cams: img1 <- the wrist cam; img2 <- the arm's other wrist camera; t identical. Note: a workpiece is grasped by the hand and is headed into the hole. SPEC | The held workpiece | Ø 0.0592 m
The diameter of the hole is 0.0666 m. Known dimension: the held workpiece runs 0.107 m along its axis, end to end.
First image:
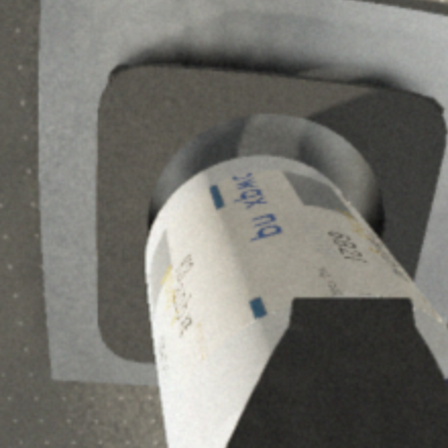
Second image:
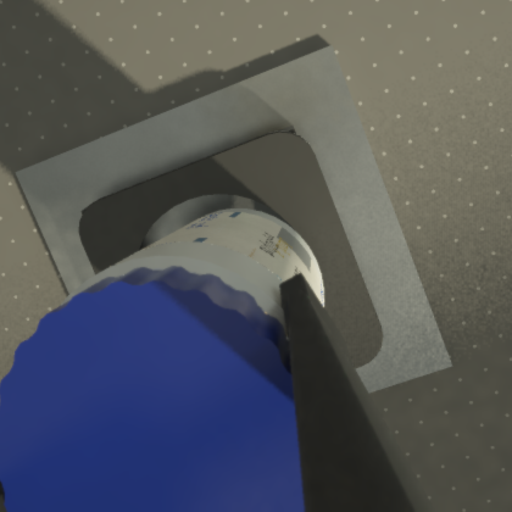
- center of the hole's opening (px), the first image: (267, 229)
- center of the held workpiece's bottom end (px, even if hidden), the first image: (253, 255)
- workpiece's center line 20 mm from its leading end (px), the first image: (267, 290)
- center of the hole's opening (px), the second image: (222, 282)
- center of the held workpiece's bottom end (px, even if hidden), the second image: (240, 290)
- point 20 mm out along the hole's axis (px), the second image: (217, 305)
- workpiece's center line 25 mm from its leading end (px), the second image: (228, 309)
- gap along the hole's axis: 4.8 mm
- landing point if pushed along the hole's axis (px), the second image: (240, 285)
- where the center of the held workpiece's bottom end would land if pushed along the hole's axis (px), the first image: (253, 248)
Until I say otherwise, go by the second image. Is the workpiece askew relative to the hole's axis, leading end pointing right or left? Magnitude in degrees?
6 degrees right
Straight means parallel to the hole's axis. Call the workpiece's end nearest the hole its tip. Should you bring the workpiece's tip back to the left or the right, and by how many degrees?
The left, 6°
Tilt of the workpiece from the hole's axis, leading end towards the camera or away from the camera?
away
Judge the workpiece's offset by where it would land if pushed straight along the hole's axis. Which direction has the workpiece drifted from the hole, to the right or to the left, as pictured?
It has drifted to the right.
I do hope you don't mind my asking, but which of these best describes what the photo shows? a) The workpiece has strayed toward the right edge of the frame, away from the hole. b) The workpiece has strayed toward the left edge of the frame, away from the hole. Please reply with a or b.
a
